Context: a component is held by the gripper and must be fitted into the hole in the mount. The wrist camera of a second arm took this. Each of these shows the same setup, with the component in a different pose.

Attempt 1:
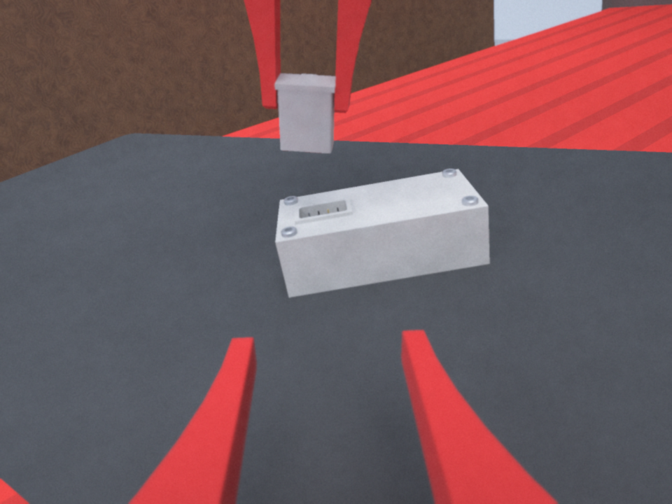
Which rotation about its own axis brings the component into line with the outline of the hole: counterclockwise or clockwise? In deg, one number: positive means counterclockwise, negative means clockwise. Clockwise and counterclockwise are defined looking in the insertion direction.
9
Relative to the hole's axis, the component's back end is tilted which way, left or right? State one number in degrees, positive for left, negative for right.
-10
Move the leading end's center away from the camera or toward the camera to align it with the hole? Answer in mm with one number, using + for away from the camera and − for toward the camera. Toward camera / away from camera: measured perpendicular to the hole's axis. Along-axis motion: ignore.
4.8
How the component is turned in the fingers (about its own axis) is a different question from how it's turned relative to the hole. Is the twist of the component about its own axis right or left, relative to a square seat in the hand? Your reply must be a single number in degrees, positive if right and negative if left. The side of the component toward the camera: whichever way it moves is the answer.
0

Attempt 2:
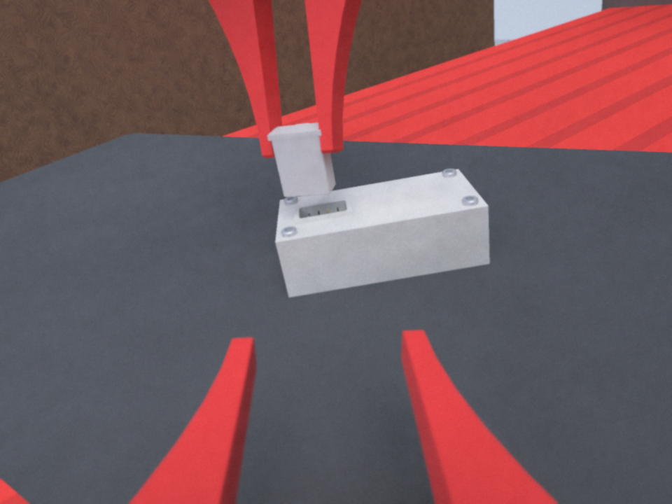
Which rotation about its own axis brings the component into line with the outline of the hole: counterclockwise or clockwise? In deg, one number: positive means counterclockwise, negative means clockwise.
16
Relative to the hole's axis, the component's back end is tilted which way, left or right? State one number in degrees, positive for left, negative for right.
0
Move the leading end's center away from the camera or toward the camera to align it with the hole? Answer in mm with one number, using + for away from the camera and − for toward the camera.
3.8
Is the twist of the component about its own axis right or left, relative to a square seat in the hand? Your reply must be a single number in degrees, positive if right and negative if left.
11

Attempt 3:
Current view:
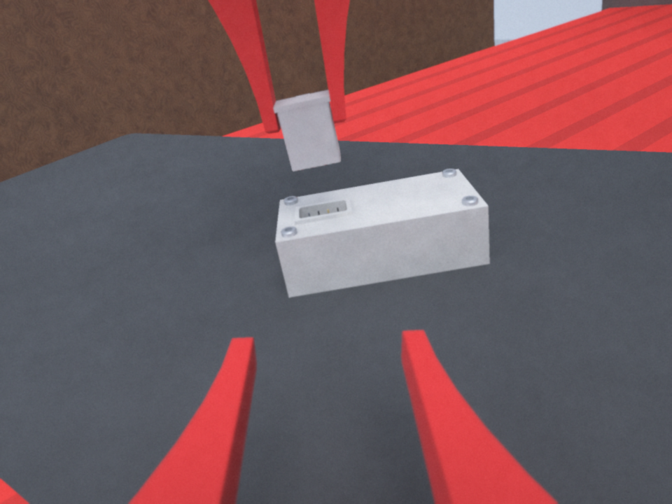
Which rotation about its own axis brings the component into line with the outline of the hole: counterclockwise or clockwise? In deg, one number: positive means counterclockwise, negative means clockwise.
3
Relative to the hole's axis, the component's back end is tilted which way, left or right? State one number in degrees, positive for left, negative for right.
2
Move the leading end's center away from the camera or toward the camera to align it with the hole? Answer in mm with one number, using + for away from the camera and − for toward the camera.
1.8
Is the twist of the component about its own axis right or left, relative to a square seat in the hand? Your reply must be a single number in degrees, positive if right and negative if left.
0

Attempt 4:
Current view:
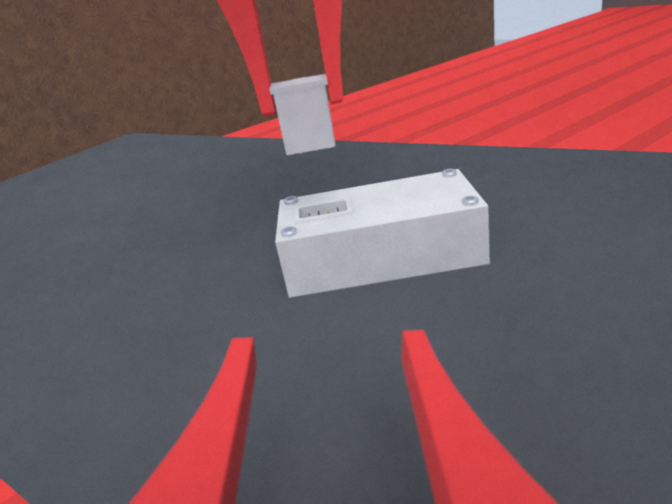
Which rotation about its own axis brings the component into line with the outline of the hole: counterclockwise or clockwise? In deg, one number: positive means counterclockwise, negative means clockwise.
0
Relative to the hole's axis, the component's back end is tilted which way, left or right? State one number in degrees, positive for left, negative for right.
0
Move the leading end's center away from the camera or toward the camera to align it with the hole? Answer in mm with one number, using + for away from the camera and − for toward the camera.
0.0
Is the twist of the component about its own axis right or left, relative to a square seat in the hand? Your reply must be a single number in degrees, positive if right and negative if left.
0

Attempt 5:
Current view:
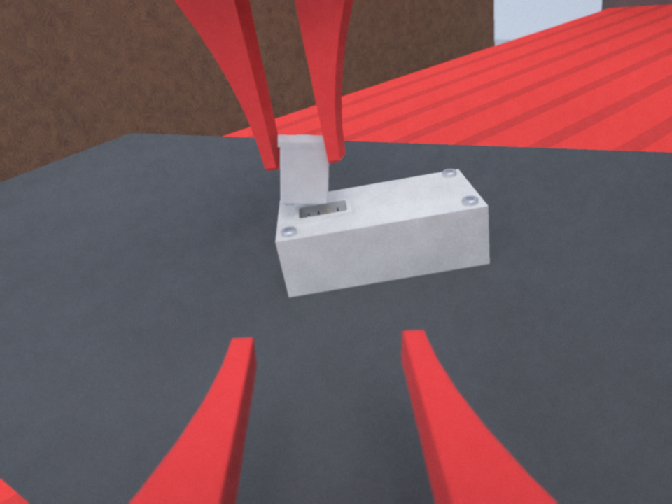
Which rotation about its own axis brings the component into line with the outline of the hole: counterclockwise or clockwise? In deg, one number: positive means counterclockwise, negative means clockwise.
-2
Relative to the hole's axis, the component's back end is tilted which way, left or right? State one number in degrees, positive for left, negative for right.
-12
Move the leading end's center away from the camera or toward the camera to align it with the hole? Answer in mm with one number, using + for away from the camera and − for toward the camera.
-2.4
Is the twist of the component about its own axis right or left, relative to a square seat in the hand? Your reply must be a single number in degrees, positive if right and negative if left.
20

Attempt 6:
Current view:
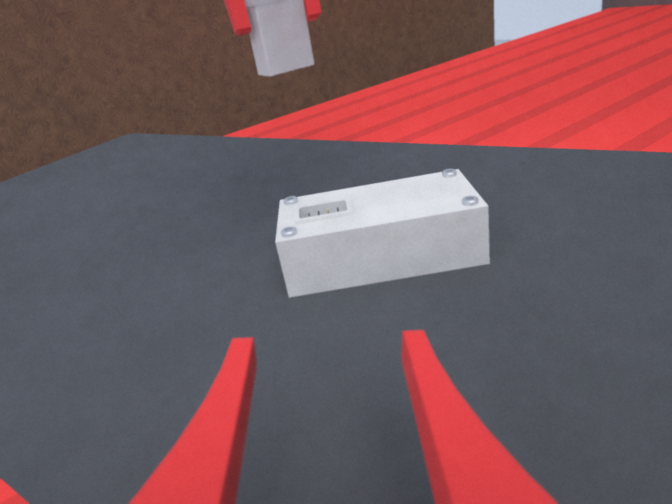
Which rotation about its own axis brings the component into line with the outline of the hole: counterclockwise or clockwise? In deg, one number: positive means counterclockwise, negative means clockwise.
-30
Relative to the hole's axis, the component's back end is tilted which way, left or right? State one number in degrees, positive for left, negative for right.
0
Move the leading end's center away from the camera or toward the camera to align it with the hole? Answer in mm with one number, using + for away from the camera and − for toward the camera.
-5.1
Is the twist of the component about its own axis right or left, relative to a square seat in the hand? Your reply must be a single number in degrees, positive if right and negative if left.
15

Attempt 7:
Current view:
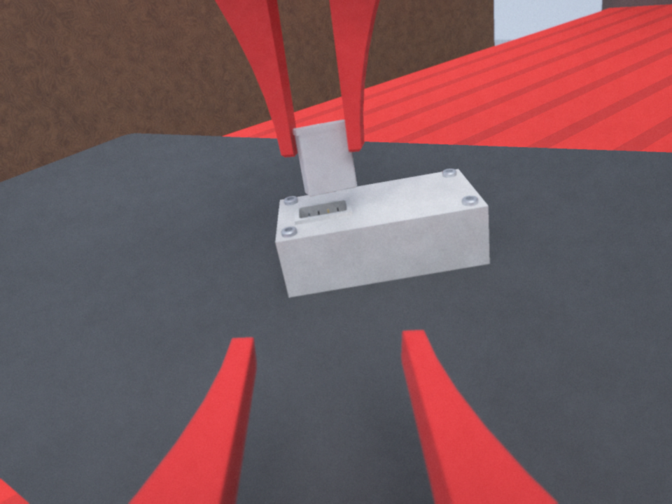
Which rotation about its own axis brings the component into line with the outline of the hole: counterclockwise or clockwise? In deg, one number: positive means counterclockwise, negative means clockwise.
-12
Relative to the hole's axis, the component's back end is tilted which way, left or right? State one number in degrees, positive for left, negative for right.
-1
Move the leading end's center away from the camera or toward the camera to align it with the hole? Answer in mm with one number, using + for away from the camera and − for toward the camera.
7.0
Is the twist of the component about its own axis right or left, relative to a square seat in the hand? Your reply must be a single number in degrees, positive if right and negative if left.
25

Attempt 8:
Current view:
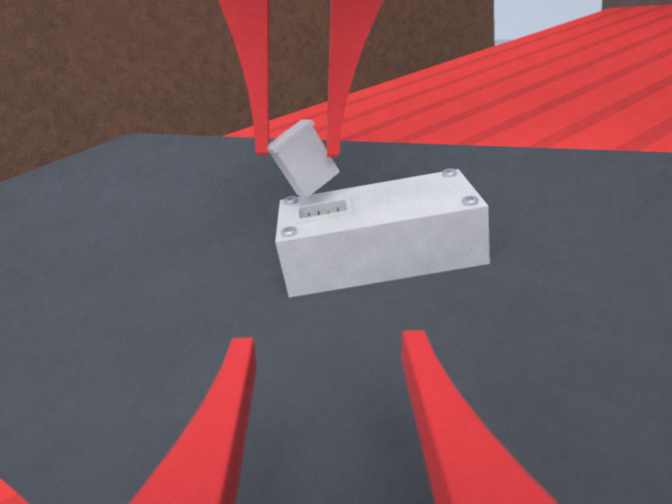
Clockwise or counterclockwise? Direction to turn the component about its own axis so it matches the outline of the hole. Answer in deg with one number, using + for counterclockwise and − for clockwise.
-27
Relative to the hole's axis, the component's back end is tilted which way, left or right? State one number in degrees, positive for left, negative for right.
20
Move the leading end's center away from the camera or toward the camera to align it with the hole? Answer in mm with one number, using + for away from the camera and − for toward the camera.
-14.3
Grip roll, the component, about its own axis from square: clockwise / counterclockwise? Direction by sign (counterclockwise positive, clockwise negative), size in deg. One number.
28
